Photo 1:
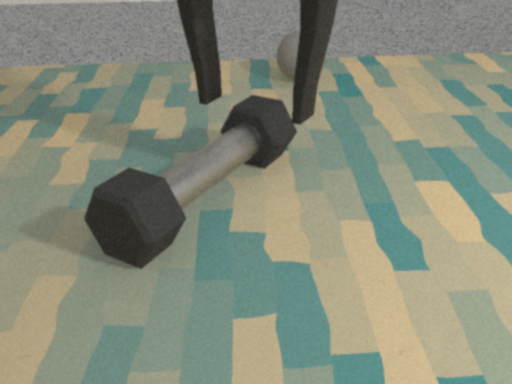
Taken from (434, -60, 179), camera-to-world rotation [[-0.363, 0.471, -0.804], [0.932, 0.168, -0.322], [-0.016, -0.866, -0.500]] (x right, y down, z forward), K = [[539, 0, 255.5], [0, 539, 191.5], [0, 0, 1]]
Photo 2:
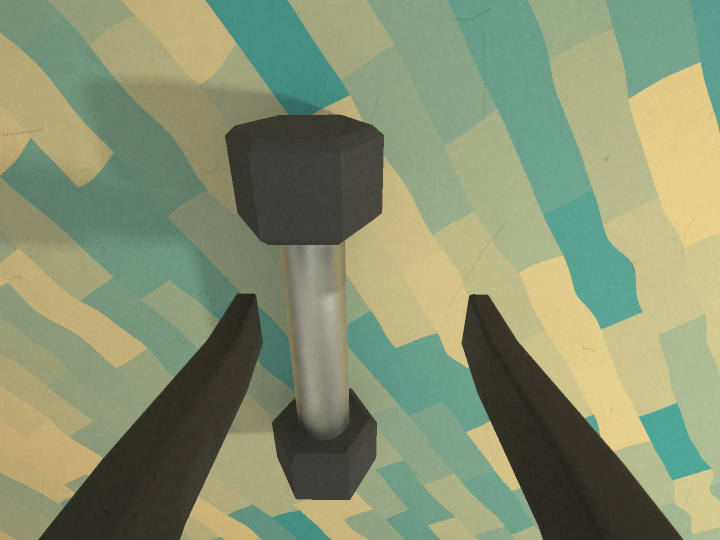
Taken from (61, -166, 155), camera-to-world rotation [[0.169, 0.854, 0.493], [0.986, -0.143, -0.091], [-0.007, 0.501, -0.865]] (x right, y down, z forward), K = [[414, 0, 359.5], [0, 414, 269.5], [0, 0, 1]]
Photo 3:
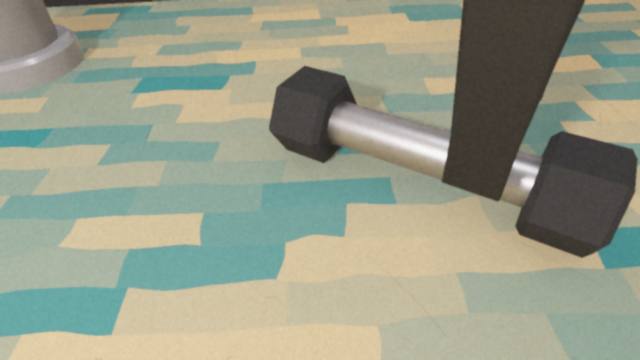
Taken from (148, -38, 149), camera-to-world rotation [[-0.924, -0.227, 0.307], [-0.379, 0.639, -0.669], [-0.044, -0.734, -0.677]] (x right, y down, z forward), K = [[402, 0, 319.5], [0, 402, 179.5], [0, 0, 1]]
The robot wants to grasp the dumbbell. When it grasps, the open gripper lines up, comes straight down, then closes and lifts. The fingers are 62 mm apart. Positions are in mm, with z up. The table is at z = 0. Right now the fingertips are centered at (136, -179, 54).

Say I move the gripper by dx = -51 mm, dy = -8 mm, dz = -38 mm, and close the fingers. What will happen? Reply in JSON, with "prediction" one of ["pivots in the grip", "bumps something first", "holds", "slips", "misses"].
{"prediction": "pivots in the grip"}
